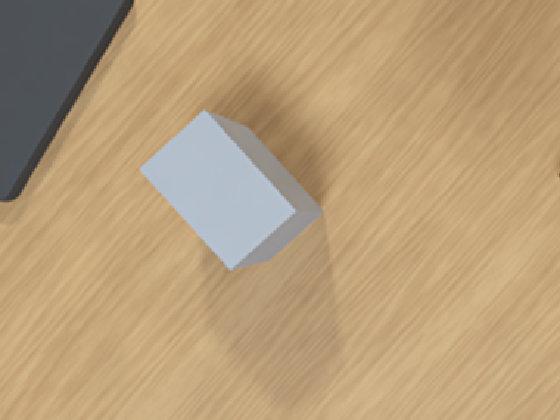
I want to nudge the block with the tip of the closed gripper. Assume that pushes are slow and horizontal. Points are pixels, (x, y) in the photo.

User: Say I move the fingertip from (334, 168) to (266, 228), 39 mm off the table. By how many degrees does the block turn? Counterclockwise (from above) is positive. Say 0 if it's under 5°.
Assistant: -36
